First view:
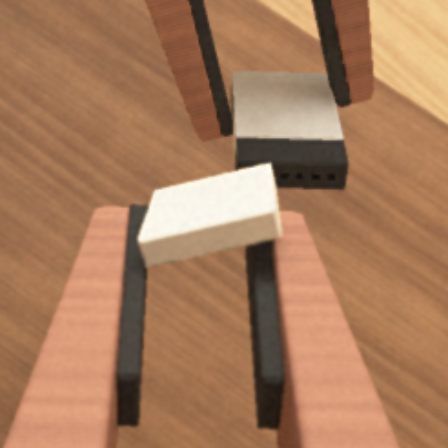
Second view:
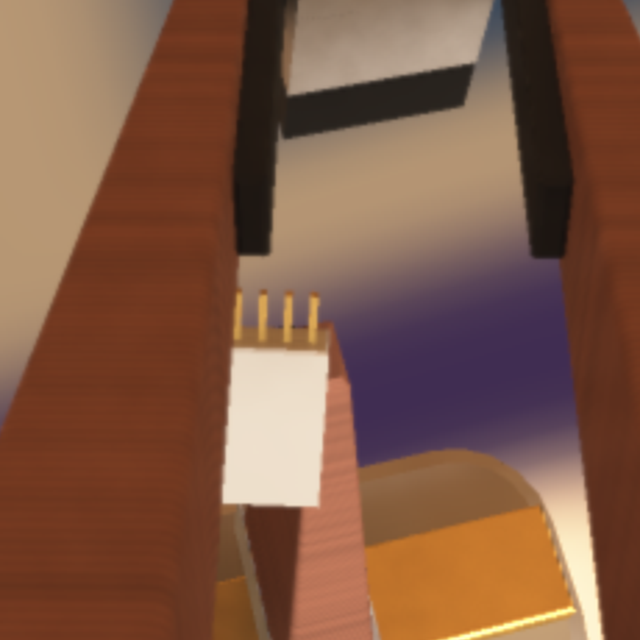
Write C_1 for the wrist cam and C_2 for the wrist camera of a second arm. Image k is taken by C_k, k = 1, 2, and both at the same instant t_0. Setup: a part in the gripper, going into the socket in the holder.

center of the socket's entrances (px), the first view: (292, 176)
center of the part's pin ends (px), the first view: (216, 177)
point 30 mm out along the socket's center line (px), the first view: (309, 292)
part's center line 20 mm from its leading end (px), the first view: (212, 214)
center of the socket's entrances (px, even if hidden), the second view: (367, 102)
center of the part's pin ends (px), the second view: (250, 291)
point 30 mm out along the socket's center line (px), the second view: (340, 244)
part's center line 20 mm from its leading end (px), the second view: (246, 425)
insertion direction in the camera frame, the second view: [0.08, -0.58, -0.81]
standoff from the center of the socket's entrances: 16 mm
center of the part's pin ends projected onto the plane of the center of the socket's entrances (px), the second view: (257, 215)
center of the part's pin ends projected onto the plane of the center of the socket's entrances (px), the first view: (214, 122)
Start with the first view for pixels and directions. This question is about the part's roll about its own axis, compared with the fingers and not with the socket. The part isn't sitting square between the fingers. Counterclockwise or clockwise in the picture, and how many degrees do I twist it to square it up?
Clockwise, 16°
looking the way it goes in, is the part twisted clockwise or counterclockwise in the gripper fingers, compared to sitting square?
counterclockwise
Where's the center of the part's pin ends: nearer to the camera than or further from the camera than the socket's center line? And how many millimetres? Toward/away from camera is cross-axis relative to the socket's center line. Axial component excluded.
11 mm nearer
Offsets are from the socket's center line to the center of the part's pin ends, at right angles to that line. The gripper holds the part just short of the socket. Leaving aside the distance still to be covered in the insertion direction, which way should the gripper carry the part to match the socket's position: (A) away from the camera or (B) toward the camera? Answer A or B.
A
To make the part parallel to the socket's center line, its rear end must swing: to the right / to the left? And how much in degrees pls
1° right
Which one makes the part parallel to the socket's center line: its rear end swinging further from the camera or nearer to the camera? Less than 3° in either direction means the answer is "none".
further
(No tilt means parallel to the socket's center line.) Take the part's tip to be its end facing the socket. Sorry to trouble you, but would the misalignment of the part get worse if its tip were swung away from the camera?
Yes
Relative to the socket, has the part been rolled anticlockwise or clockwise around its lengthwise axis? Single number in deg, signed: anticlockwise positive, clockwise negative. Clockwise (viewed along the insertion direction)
17
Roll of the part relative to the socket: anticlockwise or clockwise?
anticlockwise
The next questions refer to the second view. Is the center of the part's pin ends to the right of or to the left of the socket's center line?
left
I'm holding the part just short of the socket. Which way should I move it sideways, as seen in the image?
Right.
